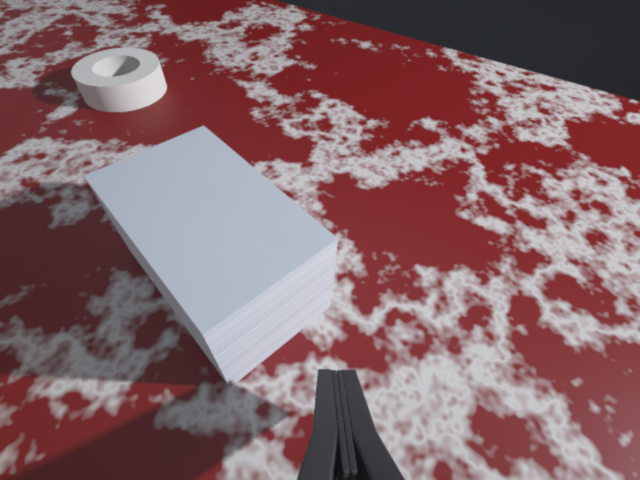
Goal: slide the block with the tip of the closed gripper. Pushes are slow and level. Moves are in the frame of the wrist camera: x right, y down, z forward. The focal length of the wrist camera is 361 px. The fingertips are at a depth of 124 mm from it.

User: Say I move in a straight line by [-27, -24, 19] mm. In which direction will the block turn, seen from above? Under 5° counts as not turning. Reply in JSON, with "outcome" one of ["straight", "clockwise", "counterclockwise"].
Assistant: {"outcome": "straight"}

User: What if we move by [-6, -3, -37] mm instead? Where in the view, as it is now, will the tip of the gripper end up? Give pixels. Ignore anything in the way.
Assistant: [317, 439]

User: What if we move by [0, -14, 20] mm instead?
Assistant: [333, 334]

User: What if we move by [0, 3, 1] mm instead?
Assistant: [336, 394]
